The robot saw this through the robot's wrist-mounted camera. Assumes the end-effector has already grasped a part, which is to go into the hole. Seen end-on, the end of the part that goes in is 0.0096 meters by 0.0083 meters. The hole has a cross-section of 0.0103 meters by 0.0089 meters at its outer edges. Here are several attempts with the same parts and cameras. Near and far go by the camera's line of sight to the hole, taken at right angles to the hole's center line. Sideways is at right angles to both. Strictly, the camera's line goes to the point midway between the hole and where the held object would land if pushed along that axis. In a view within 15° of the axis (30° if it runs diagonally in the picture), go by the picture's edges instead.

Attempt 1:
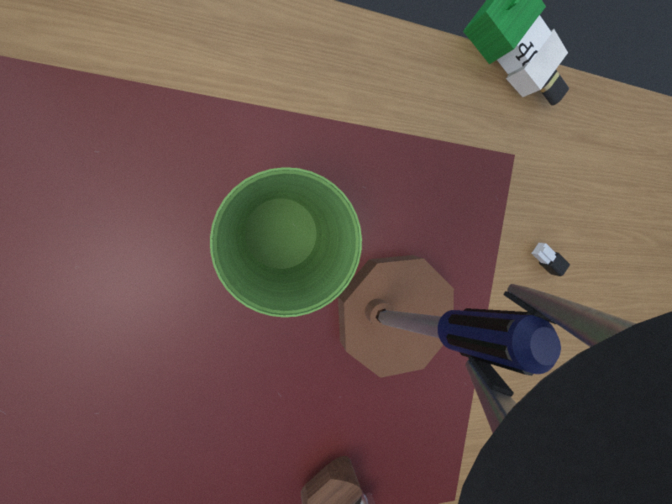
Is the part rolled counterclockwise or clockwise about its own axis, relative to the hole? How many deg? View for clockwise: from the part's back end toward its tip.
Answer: clockwise, 3°
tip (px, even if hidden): (384, 317)
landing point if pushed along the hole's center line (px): (382, 315)
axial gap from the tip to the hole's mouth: 3 mm

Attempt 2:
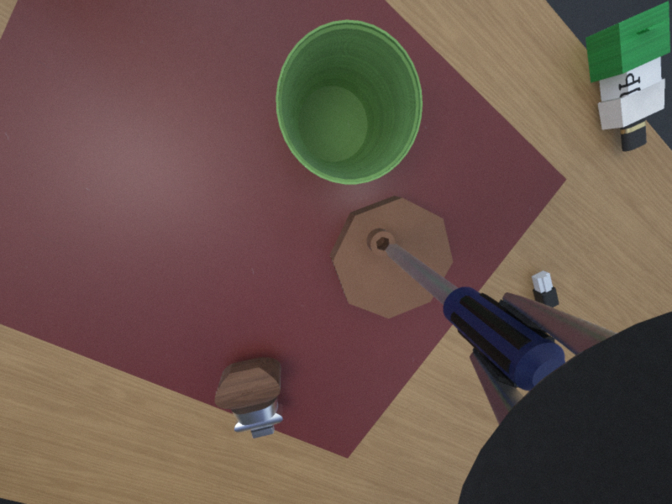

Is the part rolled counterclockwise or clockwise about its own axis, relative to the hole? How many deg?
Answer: counterclockwise, 15°
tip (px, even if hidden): (392, 249)
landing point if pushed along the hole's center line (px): (386, 245)
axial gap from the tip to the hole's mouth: 11 mm

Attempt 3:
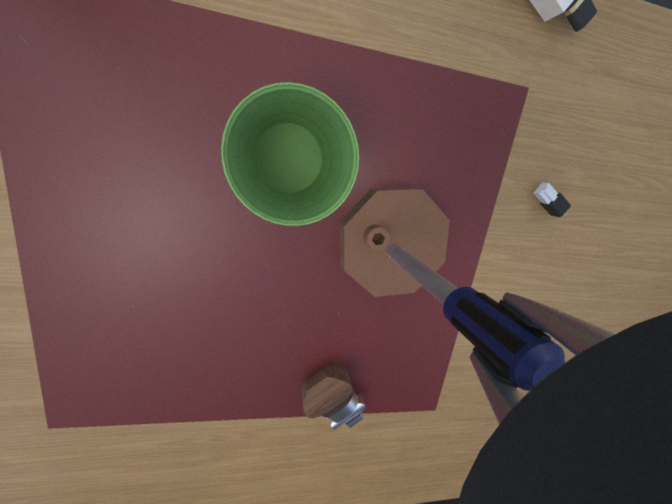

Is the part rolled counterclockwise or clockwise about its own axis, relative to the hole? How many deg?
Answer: 0°
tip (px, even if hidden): (392, 249)
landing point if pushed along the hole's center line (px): (378, 239)
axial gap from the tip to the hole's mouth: 27 mm

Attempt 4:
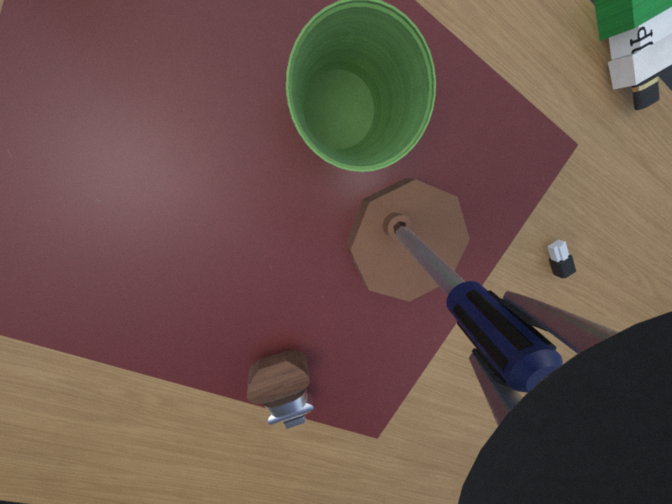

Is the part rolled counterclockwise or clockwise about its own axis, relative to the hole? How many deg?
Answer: counterclockwise, 1°
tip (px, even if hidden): (402, 232)
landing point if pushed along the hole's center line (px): (395, 228)
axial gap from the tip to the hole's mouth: 11 mm

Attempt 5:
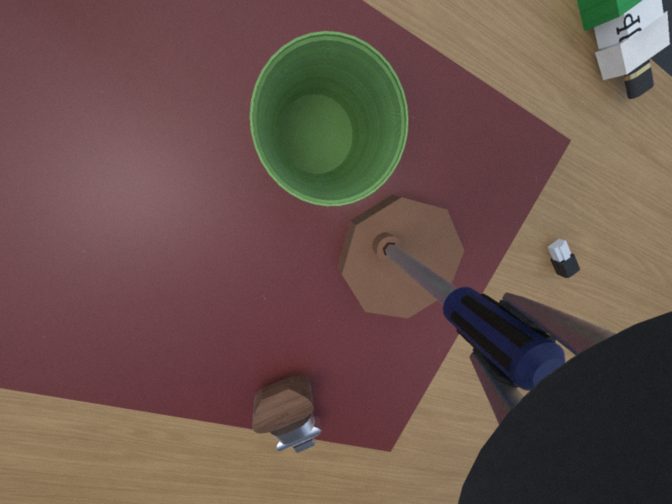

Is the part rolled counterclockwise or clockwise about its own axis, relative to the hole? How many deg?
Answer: 0°
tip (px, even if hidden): (391, 250)
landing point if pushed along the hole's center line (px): (389, 249)
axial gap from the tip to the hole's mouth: 3 mm

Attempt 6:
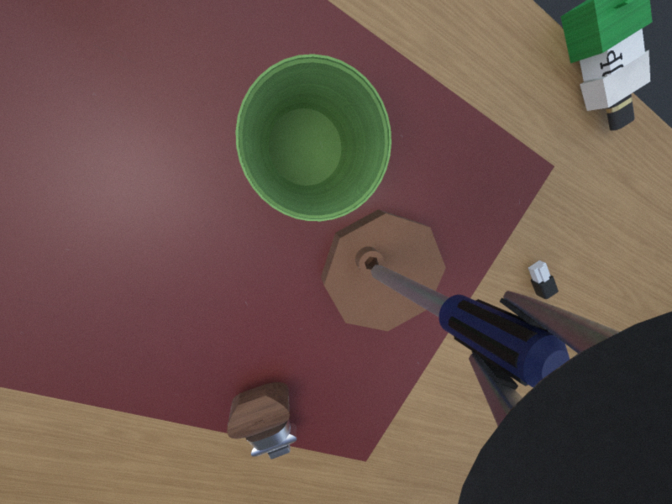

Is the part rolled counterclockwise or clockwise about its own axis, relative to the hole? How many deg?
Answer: clockwise, 2°
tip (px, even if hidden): (376, 271)
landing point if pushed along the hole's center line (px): (373, 267)
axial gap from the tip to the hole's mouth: 7 mm
